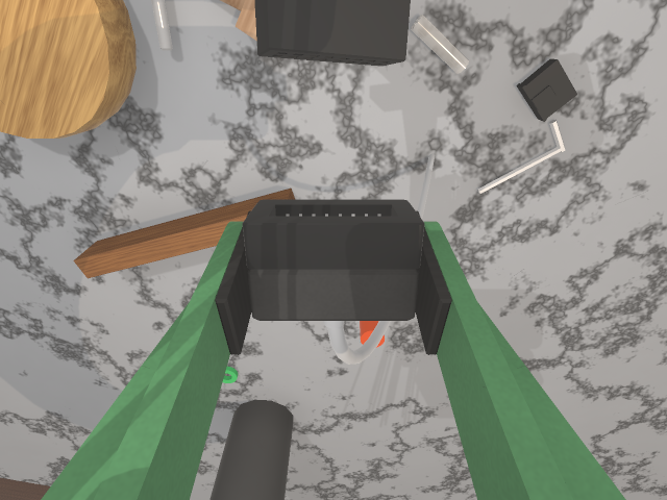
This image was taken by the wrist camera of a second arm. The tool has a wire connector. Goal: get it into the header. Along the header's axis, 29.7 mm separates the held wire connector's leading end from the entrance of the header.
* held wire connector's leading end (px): x=333, y=59
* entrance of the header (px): x=333, y=209
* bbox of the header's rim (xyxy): [268, 204, 398, 216]
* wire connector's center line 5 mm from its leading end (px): x=333, y=28
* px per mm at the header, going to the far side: 1.3
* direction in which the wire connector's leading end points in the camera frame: [-0.02, 0.93, 0.36]
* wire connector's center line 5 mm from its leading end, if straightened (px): x=333, y=28
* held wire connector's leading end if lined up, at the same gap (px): x=333, y=59
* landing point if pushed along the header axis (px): x=333, y=209

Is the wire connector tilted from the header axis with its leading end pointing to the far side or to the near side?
near side

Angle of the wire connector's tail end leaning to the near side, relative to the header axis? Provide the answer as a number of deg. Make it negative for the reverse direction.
-2

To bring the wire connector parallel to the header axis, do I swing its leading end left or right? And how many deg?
right, 1°

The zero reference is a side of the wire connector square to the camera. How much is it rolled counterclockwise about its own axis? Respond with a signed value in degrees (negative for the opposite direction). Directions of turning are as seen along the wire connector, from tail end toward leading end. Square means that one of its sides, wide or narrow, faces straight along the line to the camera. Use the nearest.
24

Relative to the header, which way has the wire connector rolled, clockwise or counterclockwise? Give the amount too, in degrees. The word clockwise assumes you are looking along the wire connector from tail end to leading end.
counterclockwise, 24°
